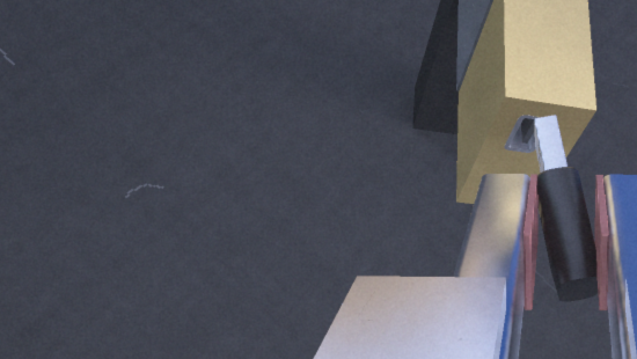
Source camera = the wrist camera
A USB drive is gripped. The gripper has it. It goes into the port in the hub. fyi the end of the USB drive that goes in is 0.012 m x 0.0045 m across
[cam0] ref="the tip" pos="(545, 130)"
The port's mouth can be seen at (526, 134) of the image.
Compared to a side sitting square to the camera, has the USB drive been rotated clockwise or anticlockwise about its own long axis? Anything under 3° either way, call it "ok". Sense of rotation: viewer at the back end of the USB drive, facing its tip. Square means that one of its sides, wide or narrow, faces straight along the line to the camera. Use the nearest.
Clockwise

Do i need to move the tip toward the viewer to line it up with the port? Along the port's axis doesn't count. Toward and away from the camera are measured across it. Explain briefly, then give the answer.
Tip at (545, 130), port at (526, 134)
Gap along the axis ≈ 6.6 mm
Pushed straight in, it lands at (544, 103)
Its miss has a component of 30.0 px toward the viewer
Scale that way ≈ 2.59 px/mm
Offset = 30.0 / 2.59 = 11.6 mm
So: No

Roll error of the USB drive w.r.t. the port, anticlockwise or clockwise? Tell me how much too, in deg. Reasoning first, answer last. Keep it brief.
Across its tip, its midline runs from (534, 132) to (556, 128)
Matched to the port, that would run from (534, 130) to (555, 130)
So it's rolled about 19° anticlockwise
So: 19° anticlockwise

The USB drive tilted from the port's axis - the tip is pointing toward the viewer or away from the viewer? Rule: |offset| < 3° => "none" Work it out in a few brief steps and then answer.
If it were straight, the USB drive would be seen about 57° from end-on
It's seen about 62° from end-on
Its back end leans 62 - 57 = 5° away from the viewer, so its tip points toward the viewer
So: Toward

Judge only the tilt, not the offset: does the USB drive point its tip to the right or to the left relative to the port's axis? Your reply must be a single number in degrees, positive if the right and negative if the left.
-9
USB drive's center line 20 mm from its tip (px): (564, 219)
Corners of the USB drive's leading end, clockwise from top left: (533, 117), (556, 114), (556, 142), (535, 146)
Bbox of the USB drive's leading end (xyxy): [533, 114, 556, 146]
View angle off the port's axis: 58°
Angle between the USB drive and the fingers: 46°
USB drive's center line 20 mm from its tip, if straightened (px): (548, 218)
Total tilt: 9°
